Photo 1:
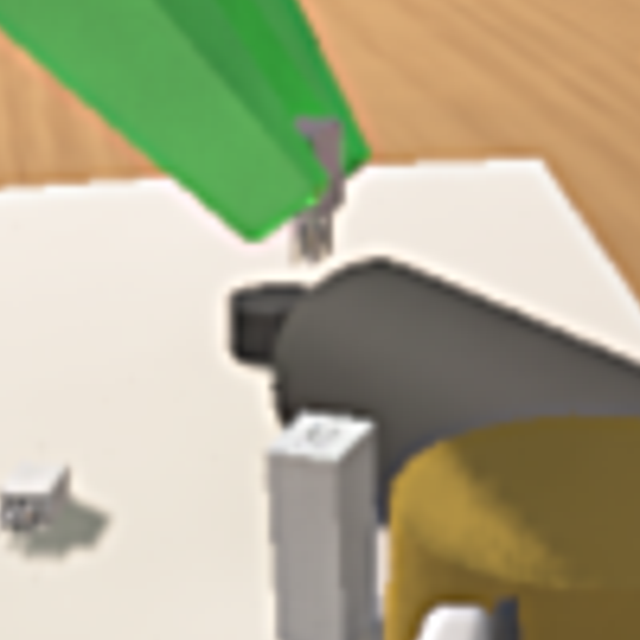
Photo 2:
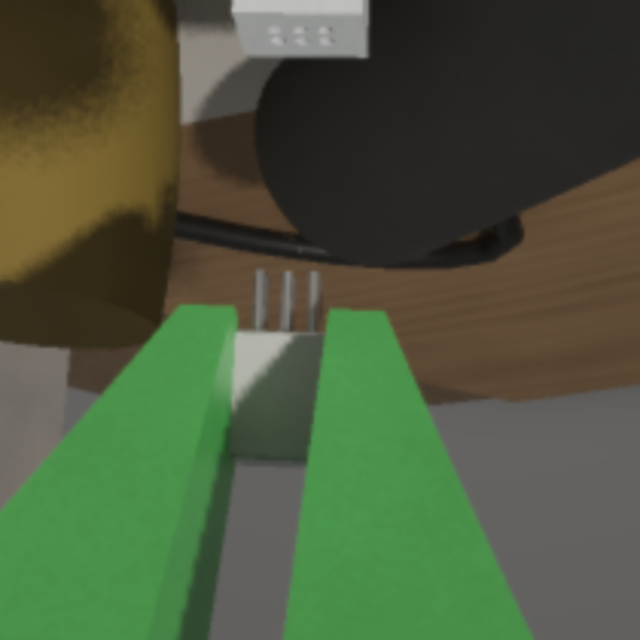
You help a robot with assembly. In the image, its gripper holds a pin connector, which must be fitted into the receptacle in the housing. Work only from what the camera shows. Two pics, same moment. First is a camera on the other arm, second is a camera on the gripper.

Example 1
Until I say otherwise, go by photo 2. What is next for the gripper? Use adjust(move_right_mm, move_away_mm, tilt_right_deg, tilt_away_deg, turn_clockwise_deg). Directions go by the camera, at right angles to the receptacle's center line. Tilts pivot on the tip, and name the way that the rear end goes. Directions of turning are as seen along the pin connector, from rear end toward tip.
adjust(0.1, 0.0, 0, 0, 0)
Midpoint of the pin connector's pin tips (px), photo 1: [312, 259]
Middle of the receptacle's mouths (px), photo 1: [319, 436]
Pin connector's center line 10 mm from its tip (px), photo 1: [309, 186]
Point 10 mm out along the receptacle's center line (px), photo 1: [316, 368]
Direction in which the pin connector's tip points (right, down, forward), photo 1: [-0.02, 0.90, 0.43]
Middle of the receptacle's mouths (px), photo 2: [301, 35]
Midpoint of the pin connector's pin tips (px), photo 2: [289, 275]
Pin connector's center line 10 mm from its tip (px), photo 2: [284, 377]
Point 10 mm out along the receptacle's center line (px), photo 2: [296, 125]
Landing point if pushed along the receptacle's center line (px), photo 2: [300, 35]
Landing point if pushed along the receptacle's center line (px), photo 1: [319, 436]
